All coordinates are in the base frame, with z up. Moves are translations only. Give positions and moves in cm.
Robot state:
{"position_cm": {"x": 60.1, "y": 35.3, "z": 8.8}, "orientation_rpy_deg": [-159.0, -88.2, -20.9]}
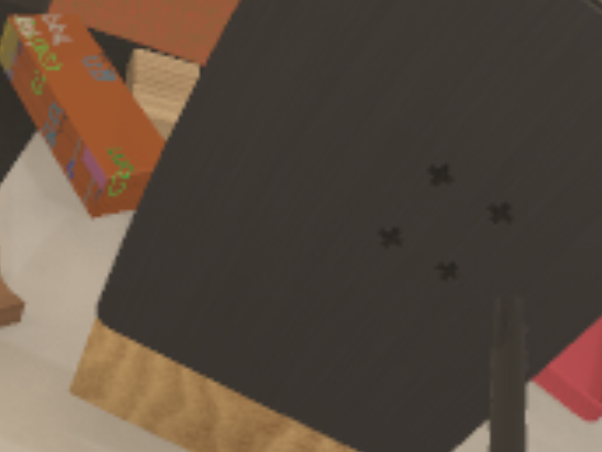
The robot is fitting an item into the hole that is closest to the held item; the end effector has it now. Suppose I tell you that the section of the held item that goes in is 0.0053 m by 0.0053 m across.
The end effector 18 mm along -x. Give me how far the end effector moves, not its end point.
{"x": -1.8, "y": 0.0, "z": 0.0}

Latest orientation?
[-159.0, -88.2, -20.9]
